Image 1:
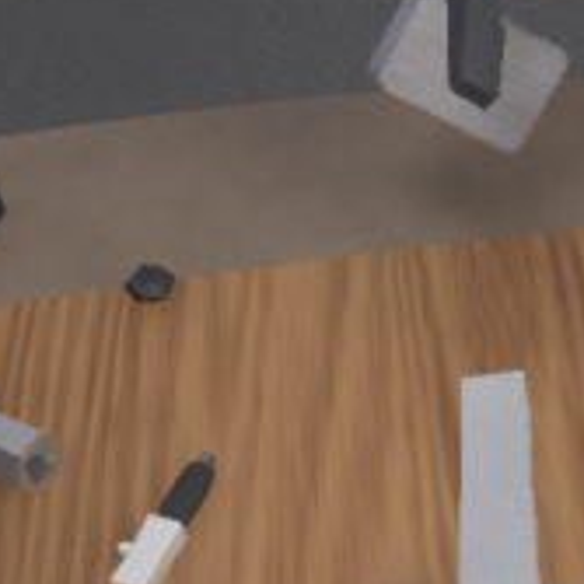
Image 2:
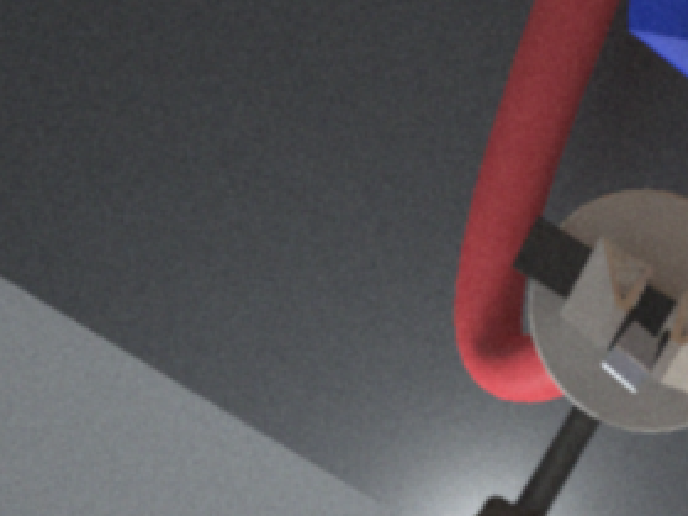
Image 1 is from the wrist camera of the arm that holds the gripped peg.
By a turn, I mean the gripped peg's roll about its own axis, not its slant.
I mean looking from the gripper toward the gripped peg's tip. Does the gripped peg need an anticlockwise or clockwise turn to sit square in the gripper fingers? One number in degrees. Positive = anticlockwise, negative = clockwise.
-9.3

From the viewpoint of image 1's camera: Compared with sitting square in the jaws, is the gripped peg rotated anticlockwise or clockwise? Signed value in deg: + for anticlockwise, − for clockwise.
9.3
